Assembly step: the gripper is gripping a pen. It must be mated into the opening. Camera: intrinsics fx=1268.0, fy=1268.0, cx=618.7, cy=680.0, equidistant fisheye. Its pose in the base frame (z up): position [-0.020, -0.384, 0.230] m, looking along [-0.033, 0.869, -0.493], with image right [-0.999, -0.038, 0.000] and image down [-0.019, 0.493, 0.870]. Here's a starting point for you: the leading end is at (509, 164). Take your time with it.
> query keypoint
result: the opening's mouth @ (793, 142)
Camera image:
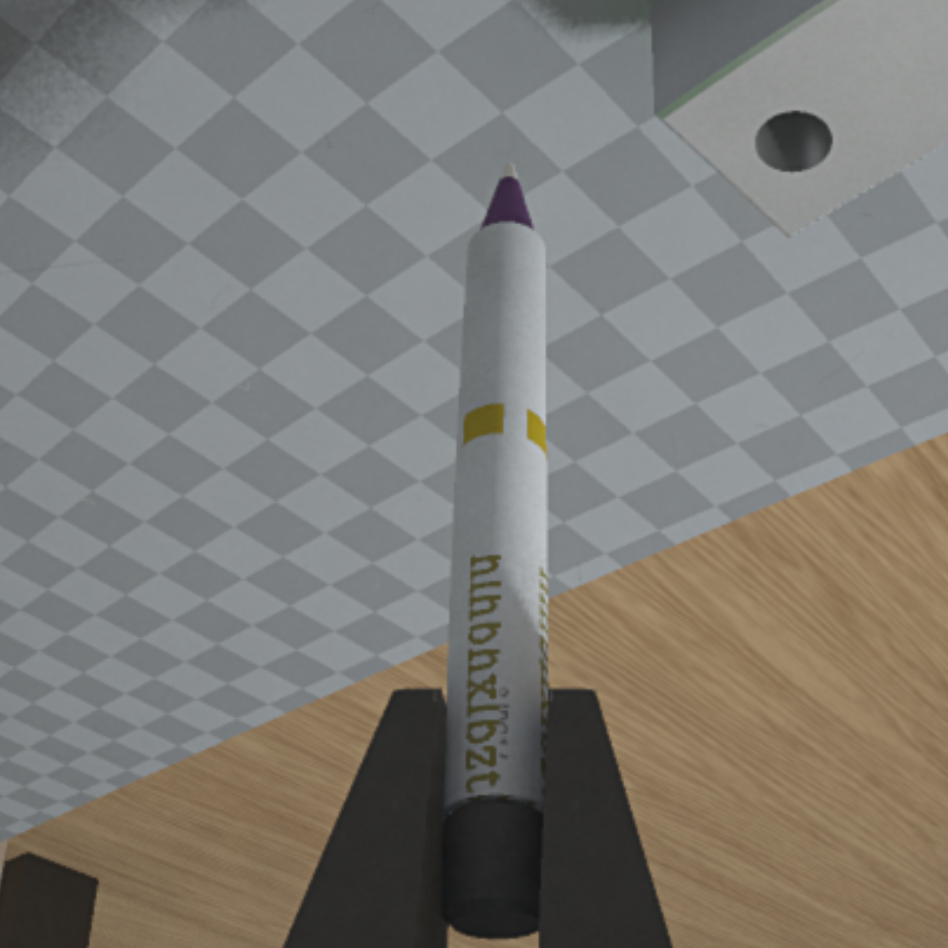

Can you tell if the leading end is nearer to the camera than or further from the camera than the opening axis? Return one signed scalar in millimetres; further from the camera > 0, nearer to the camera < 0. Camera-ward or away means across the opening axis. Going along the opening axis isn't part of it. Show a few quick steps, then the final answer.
Leading end at (509, 164), opening at (793, 142)
Gap along the axis ≈ 7.0 mm
Pushed straight in, it lands at (512, 137)
Its miss has a component of 12.2 px nearer to the camera
Scale that way ≈ 5.14 px/mm
Offset = 12.2 / 5.14 = 2.4 mm
Final answer: -2.4
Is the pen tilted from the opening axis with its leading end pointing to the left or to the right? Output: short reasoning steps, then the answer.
Leading end at (509, 164)
50 mm back along its center line: (502, 408)
If it were straight, that would be at (486, 409)
The difference has a component of 15.7 px to the right
At about 8.03 px/mm, that's 15.7 / 8.03 = 2.0 mm
Its tail end leans asin(2.0 / 50) = 2° that way, so its leading end points to the left
Final answer: left
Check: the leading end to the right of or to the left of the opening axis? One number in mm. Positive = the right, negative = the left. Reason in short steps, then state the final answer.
Leading end at (509, 164), opening at (793, 142)
Gap along the axis ≈ 7.0 mm
Pushed straight in, it lands at (512, 137)
Its miss has a component of 282.4 px to the left
Scale that way ≈ 6.54 px/mm
Offset = 282.4 / 6.54 = 43.2 mm
Final answer: -43.2
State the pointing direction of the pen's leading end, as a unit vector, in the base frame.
[0.04, 0.00, -1.00]
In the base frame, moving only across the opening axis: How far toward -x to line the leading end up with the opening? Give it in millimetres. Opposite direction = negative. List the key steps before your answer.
Move to the right ≈ 43.2 mm, along [-1.00, -0.08, 0.00]
Move further from the camera ≈ 2.4 mm, along [-0.08, 1.00, 0.00]
x: 43.2 × -1.0 + 2.4 × -0.08 = -43.4 mm
Final answer: +43.4
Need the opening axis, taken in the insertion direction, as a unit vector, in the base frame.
[0.00, 0.00, -1.00]
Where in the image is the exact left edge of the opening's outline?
(754, 142)
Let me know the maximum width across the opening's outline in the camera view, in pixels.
78 px
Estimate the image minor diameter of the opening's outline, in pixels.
61 px
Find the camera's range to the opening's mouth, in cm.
20.2 cm
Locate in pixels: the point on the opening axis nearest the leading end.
(798, 168)
